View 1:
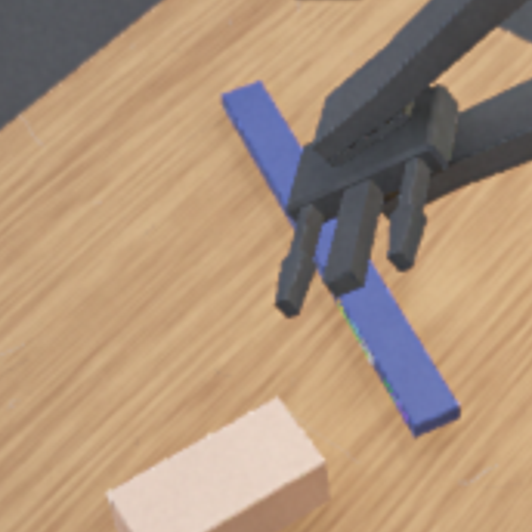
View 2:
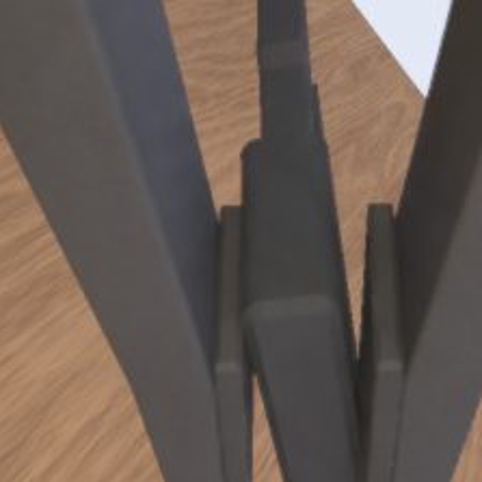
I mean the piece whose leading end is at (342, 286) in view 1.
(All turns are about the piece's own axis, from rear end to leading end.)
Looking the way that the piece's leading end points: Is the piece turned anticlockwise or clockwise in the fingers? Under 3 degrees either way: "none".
anticlockwise
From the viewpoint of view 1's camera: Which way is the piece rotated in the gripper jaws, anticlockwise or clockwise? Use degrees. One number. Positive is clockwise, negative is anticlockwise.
8
